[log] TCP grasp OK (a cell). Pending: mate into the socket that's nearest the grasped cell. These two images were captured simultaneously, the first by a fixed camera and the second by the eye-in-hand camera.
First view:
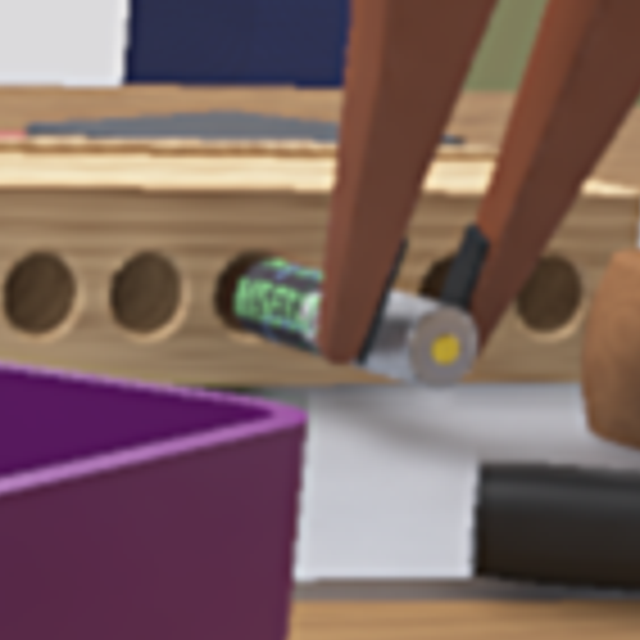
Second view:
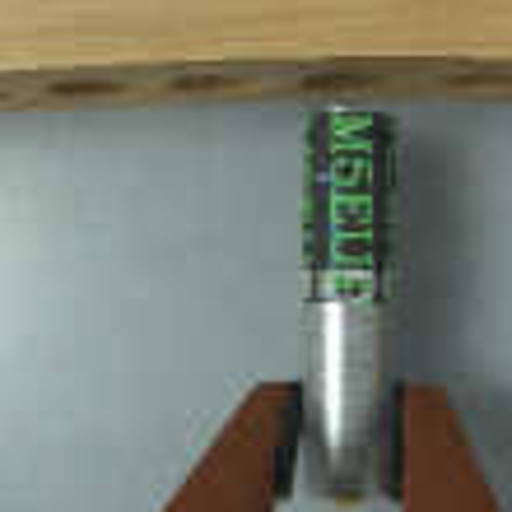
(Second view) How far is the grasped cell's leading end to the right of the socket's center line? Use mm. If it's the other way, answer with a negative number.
0.2
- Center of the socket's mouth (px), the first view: (253,295)
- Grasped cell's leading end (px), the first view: (268,299)
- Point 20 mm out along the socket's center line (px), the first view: (328,316)
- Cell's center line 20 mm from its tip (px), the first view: (344,320)
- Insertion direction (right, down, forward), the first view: [-0.41, -0.30, 0.86]
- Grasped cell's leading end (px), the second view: (349,116)
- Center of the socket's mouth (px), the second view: (348,83)
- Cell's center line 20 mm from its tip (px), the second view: (348,288)
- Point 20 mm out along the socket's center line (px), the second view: (347,253)
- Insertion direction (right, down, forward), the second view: [0.00, -1.00, -0.07]
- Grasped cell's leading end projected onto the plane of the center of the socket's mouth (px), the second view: (349,83)
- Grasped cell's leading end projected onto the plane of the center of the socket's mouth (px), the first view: (254,295)
